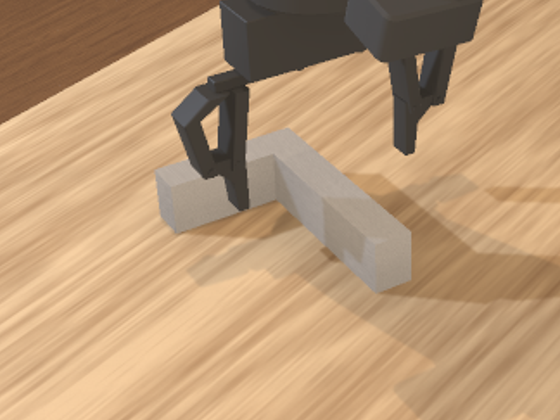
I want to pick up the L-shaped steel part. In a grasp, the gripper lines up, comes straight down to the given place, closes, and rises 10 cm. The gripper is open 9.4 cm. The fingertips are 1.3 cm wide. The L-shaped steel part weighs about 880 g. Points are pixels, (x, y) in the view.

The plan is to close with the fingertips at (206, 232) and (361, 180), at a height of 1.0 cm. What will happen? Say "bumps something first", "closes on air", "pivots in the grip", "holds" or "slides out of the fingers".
holds
